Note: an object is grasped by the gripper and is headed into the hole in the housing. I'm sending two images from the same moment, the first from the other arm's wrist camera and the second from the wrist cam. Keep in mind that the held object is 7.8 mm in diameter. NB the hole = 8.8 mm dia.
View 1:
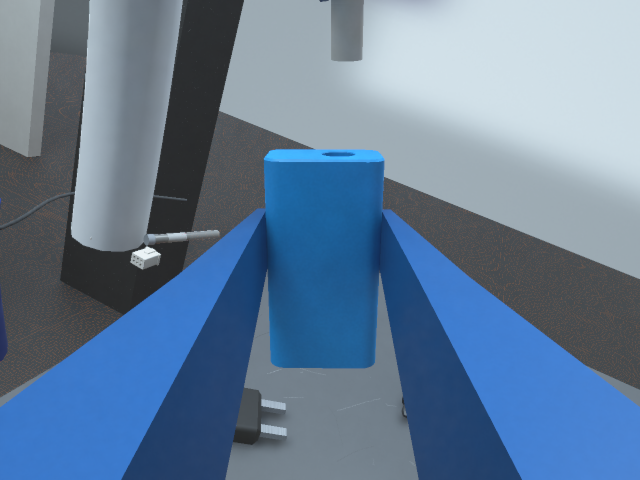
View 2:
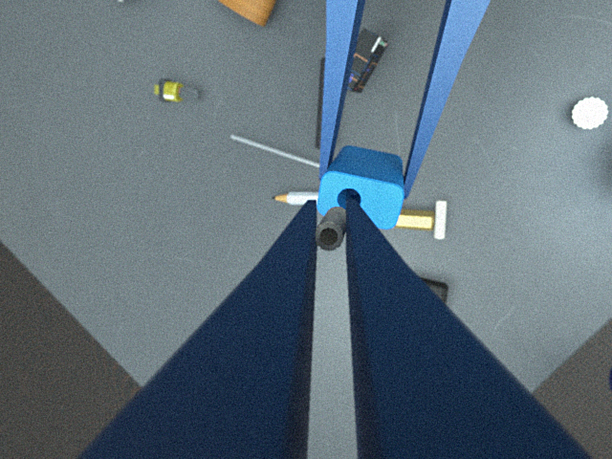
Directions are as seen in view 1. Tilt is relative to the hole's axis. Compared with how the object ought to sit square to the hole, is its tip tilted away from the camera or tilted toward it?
Away from the camera
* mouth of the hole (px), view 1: [338, 153]
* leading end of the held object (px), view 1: [346, 59]
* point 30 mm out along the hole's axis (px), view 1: [340, 30]
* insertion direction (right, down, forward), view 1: [0.00, 0.95, 0.32]
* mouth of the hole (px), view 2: [349, 199]
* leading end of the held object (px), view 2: [336, 218]
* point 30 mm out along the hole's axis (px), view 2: [339, 226]
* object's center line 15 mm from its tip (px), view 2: [333, 226]
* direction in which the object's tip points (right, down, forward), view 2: [0.14, -0.19, 0.97]
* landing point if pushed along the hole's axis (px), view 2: [344, 198]
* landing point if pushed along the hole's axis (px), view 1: [344, 153]
